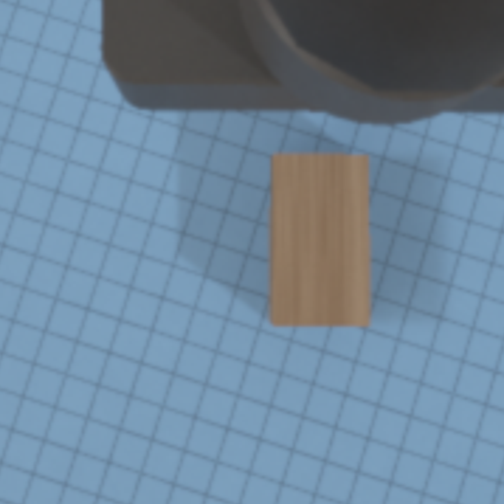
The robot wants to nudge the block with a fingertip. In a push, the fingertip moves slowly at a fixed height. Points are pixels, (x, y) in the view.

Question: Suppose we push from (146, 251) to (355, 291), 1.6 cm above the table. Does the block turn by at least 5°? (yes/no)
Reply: yes
